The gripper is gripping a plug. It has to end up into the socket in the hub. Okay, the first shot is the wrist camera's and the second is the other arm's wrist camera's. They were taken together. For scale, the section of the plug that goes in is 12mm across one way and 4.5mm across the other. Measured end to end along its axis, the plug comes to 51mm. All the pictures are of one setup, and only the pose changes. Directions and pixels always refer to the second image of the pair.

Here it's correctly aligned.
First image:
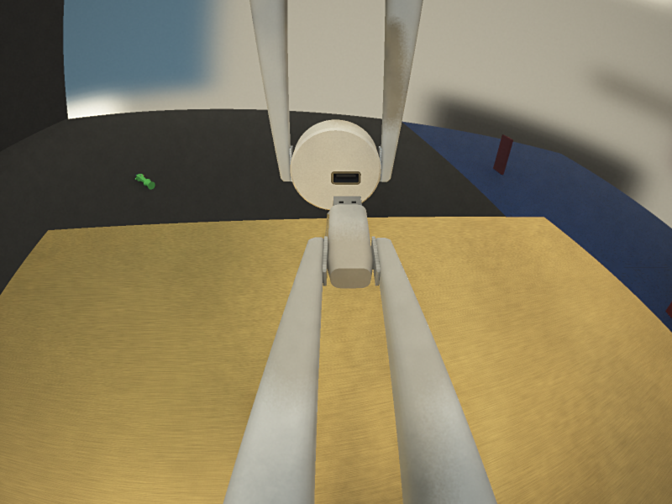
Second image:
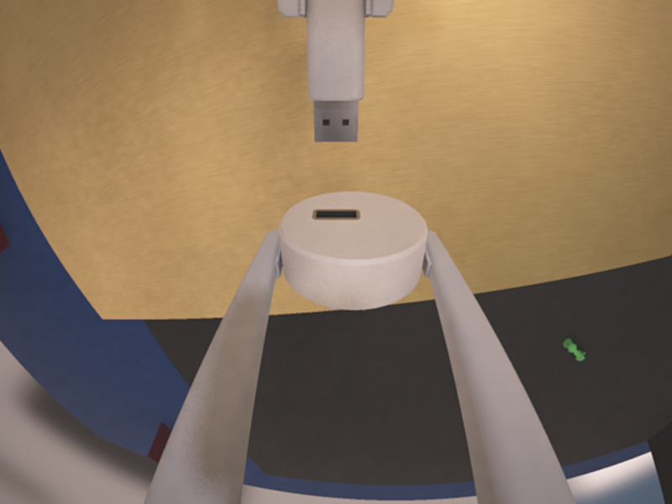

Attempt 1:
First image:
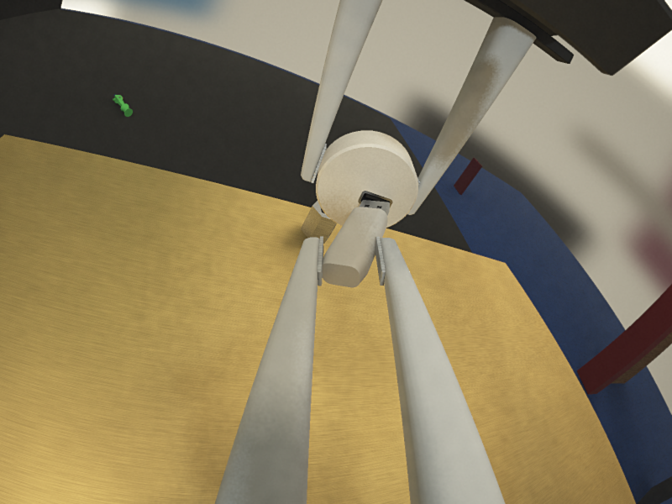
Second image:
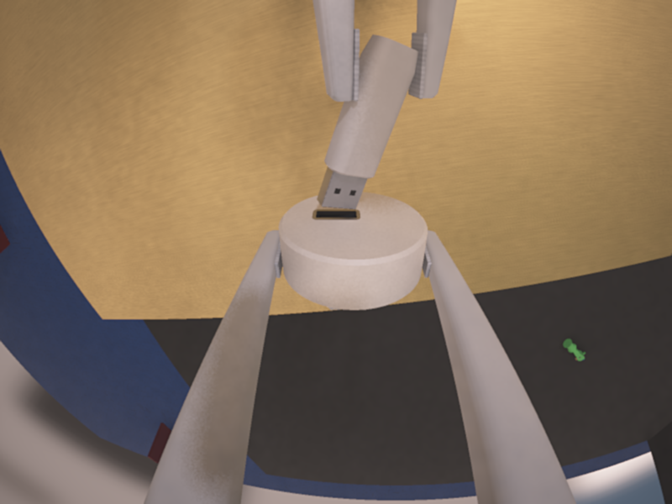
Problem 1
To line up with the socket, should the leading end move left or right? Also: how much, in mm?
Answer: 0.0 mm

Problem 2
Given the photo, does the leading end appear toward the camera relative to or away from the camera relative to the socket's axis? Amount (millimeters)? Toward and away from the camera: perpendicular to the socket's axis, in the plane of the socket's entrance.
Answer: Toward, 0.3 mm

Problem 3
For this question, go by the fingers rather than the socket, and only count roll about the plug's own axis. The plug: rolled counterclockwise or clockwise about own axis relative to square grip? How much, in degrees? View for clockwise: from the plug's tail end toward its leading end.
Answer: Counterclockwise, 4°
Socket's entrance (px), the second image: (336, 214)
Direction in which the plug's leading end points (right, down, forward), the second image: [-0.31, 0.81, 0.50]

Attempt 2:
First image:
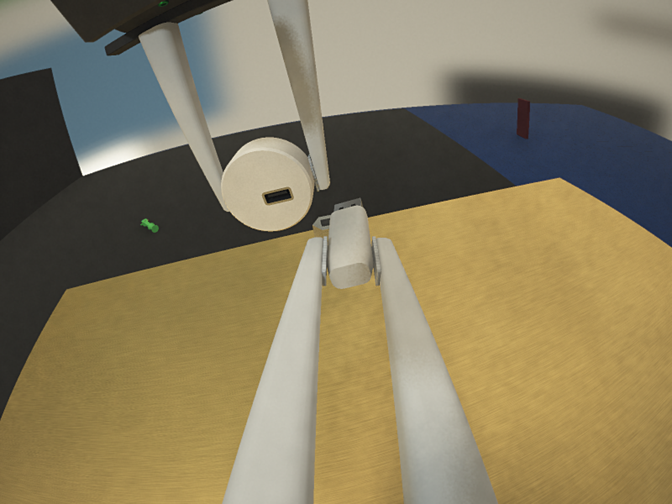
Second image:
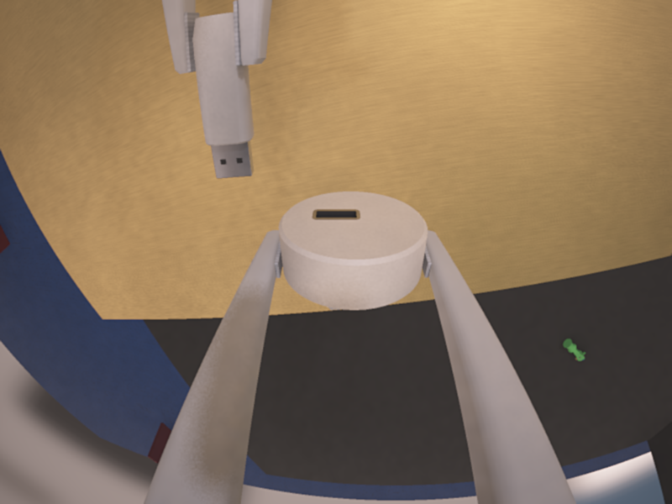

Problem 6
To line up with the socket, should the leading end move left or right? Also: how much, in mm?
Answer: Right, 31.1 mm

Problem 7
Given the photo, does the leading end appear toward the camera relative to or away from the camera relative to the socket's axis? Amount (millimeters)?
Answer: Away, 12.2 mm

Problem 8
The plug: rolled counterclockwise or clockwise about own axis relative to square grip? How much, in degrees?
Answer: Counterclockwise, 18°
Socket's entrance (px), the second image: (336, 214)
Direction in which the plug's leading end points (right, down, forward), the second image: [0.00, 0.81, 0.58]

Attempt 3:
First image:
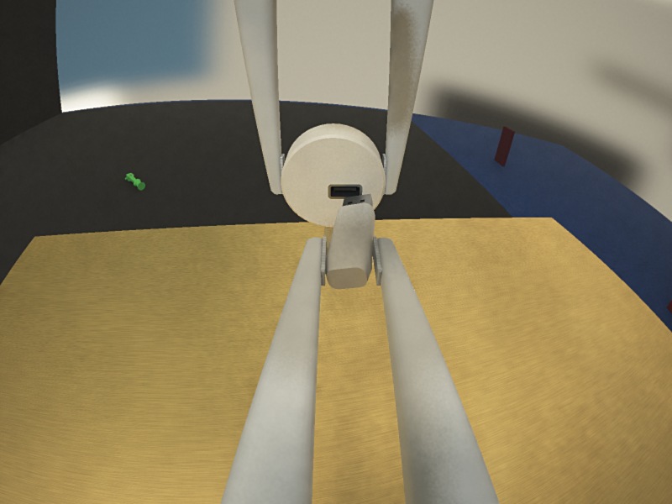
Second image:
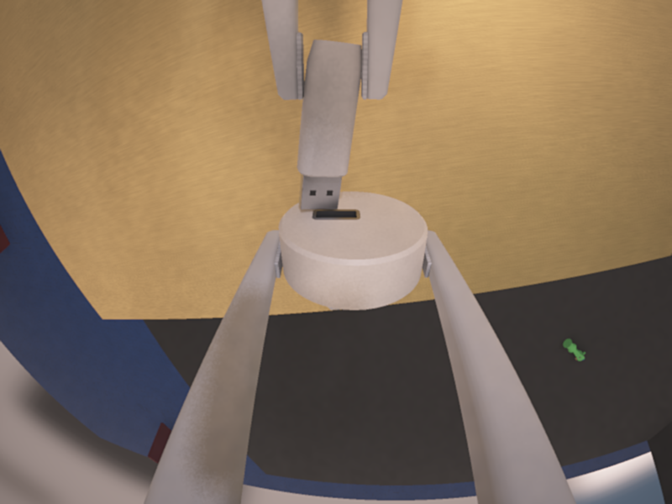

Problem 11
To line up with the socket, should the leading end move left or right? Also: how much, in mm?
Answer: Right, 5.7 mm

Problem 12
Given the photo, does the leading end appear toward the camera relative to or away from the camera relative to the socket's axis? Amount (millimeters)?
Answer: Away, 3.6 mm

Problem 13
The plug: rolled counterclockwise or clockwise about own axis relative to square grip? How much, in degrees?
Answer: Counterclockwise, 14°
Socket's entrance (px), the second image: (336, 214)
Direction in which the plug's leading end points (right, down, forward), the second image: [-0.12, 0.84, 0.53]

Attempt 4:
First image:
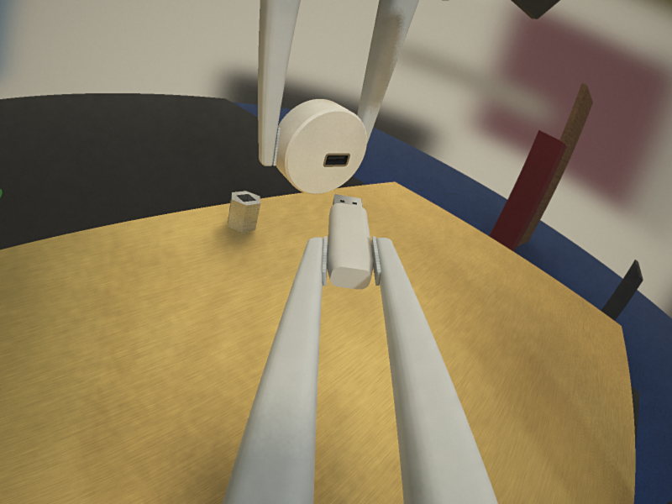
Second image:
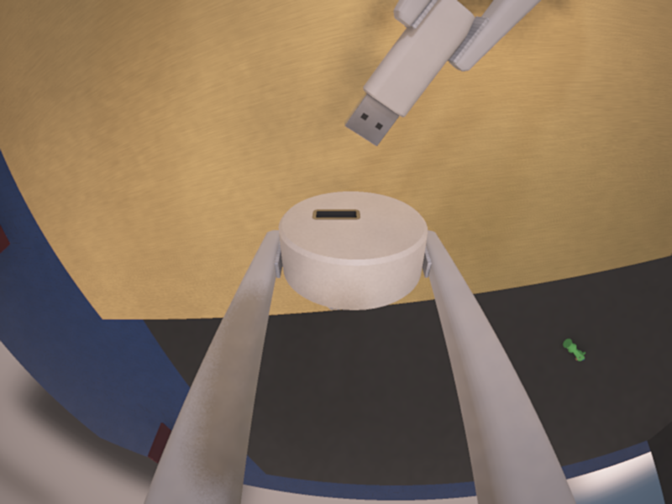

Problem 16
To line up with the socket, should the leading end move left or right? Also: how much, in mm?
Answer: Left, 7.1 mm

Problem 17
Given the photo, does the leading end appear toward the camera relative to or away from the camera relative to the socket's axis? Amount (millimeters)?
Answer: Away, 8.4 mm

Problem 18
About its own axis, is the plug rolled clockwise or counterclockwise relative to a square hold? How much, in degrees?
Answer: Clockwise, 11°
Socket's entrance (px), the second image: (336, 214)
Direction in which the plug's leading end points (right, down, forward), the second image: [-0.55, 0.71, 0.44]

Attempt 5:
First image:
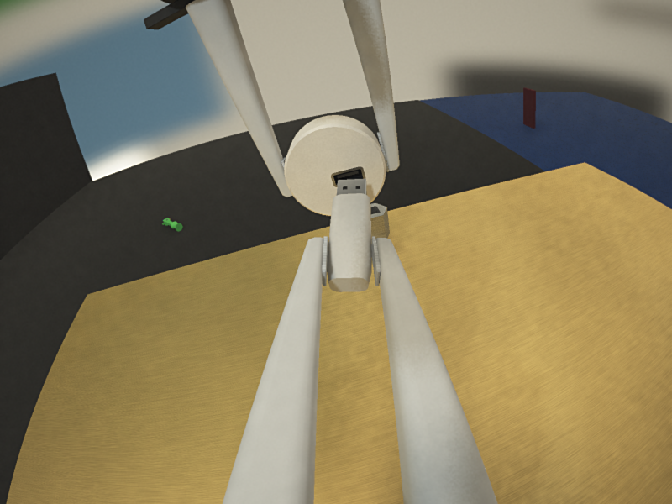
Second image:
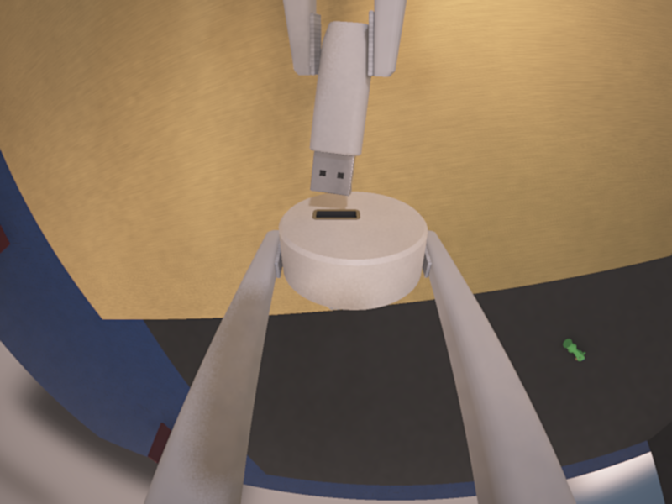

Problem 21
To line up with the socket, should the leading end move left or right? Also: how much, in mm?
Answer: Right, 1.6 mm

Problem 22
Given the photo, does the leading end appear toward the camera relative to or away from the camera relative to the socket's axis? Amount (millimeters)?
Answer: Toward, 0.4 mm

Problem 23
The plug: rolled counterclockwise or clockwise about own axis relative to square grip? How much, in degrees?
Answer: Counterclockwise, 7°
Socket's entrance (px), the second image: (336, 214)
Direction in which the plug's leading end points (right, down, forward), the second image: [-0.12, 0.94, 0.32]
